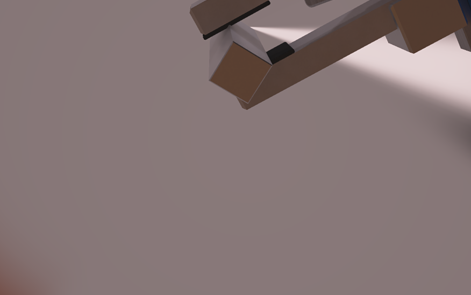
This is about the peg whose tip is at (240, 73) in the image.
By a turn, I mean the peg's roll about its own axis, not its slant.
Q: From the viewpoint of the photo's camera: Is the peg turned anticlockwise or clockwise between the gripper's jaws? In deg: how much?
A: Anticlockwise, 30.2°
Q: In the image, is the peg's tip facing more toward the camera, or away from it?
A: Toward
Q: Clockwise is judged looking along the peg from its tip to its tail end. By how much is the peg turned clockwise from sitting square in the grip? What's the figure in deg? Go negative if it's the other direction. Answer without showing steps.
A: -30.2
